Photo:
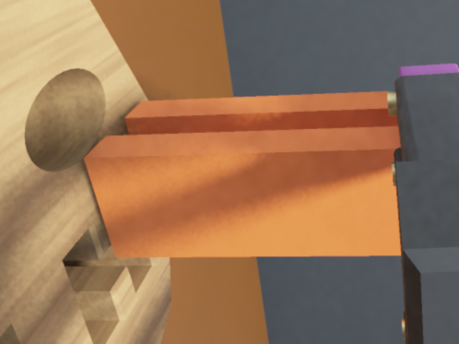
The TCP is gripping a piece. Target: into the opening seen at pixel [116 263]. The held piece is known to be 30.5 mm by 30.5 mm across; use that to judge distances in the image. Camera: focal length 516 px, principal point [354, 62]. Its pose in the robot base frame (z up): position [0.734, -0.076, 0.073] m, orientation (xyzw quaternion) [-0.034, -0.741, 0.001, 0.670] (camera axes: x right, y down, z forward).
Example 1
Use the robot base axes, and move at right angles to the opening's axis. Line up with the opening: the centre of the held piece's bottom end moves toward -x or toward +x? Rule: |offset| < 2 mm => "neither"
+x

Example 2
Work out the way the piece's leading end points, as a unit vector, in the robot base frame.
[0.00, 0.00, -1.00]

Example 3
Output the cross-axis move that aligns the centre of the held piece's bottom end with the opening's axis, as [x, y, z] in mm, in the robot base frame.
[6.1, 22.4, 0.0]

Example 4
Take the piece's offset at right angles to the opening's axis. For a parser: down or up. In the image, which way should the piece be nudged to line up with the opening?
down

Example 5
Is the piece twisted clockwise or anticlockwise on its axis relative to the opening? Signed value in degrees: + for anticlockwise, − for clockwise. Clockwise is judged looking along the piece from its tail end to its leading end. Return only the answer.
0.0

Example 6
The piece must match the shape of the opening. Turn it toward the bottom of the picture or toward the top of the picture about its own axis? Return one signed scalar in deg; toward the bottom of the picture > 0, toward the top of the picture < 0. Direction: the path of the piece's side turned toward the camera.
0.0
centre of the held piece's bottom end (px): [129, 174]
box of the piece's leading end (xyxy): [87, 101, 161, 257]
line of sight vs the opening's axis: 60.4°
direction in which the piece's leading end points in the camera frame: [-0.99, 0.05, 0.10]
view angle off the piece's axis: 60.7°
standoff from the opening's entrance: 2 mm
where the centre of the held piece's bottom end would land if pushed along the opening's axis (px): [123, 175]
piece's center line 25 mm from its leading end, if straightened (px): [216, 172]
